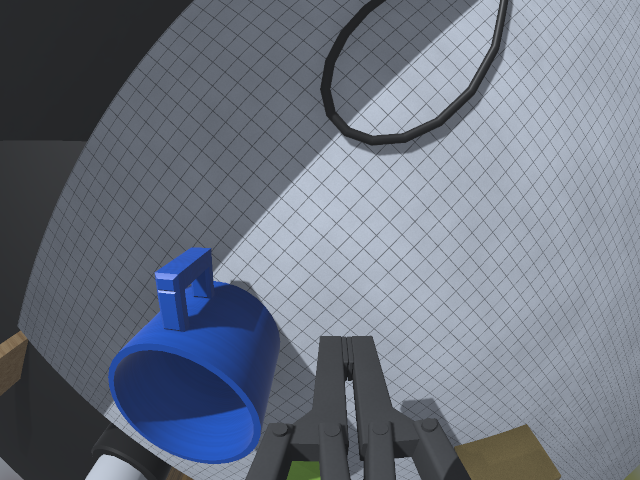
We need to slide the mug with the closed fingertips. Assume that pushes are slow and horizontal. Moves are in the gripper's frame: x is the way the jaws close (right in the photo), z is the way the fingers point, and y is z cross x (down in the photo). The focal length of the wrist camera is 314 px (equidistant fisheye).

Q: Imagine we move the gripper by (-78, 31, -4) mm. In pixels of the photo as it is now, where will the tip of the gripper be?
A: (186, 389)

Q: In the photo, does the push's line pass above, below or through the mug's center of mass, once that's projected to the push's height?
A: Through it

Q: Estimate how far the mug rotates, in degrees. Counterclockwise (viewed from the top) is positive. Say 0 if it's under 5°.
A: 0
